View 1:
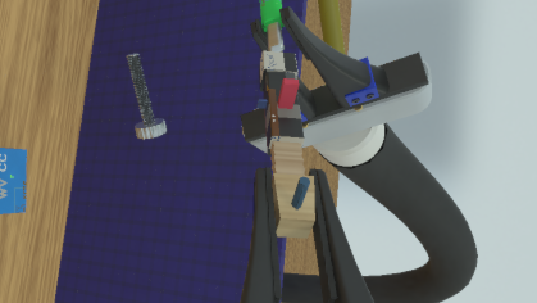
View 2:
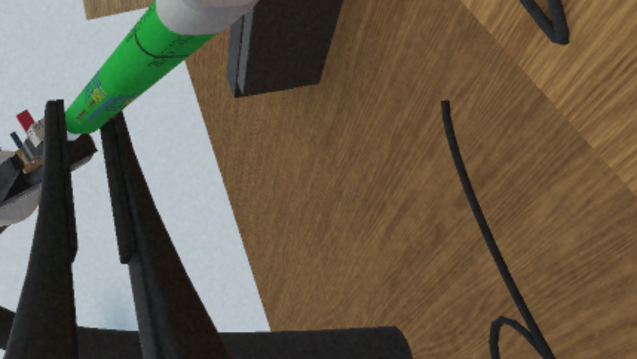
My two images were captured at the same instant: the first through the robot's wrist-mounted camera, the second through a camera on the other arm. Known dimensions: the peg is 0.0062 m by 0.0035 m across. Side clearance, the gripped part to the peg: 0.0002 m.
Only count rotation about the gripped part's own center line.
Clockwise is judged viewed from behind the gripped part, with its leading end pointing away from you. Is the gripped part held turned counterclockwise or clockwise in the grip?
Clockwise
